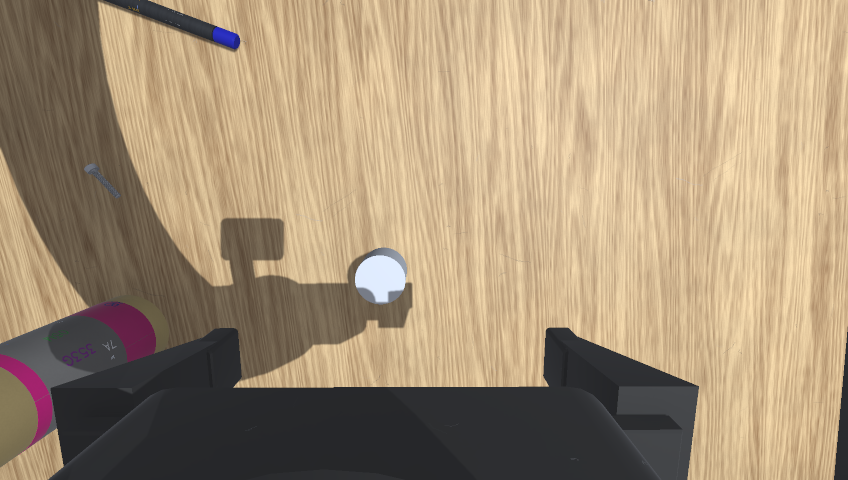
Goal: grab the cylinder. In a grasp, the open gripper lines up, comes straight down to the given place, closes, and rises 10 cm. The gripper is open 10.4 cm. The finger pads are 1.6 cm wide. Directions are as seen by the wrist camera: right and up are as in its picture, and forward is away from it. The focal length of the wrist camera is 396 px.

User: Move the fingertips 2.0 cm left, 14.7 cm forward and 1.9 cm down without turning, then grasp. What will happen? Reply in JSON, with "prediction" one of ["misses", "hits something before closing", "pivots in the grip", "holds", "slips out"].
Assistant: {"prediction": "misses"}

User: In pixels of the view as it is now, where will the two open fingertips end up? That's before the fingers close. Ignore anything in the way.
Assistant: (308, 320) and (454, 320)

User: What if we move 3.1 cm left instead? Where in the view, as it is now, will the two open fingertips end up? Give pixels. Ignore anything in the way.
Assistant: (150, 353) and (454, 353)

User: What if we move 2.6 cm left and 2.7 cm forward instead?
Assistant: (206, 334) and (459, 334)
